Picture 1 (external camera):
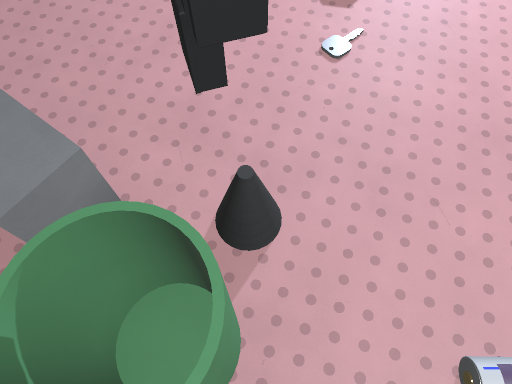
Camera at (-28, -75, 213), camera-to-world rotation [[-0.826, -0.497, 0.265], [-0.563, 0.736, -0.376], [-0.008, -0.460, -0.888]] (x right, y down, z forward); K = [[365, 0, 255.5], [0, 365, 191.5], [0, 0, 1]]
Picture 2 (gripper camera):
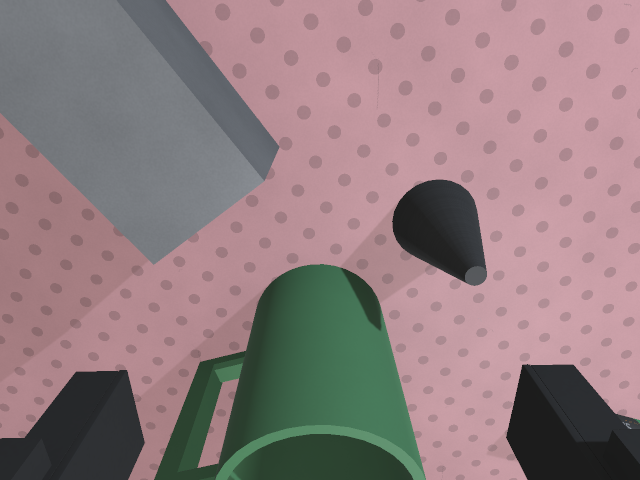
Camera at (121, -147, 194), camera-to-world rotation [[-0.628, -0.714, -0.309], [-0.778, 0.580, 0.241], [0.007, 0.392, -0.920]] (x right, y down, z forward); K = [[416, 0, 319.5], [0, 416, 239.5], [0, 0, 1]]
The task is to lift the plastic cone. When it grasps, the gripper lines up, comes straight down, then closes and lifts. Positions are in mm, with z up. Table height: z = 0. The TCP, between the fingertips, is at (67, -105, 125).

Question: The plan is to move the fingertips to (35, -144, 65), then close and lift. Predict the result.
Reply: The fingers miss it, and close on air.
